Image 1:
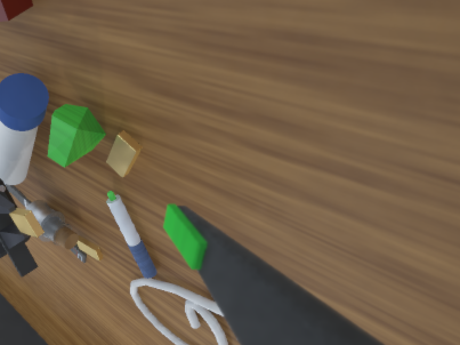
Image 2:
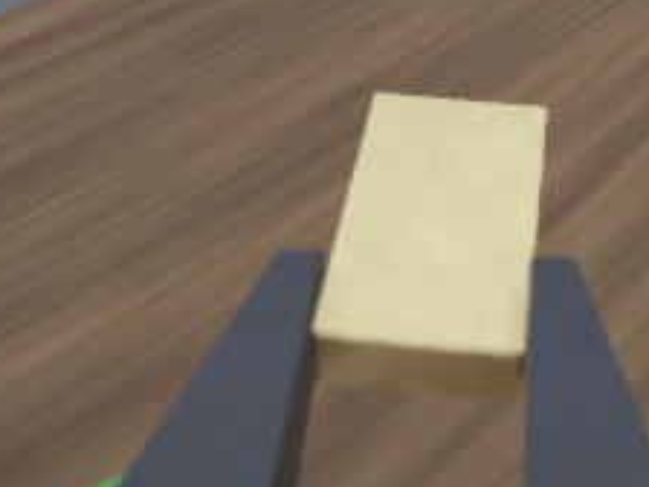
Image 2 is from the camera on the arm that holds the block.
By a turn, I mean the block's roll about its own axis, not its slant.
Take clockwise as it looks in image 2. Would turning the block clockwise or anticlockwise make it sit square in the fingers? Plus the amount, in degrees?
3° anticlockwise
